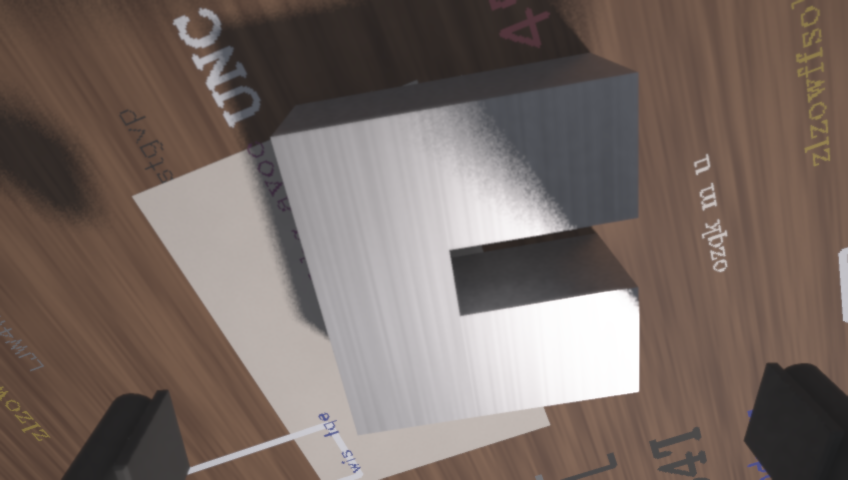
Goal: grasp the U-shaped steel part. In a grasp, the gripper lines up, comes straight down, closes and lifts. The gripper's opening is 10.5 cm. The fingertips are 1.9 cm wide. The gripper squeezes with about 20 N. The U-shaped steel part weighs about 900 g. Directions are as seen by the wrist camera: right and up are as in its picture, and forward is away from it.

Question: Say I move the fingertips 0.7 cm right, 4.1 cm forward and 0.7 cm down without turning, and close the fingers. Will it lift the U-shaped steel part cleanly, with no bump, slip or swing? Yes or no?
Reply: No
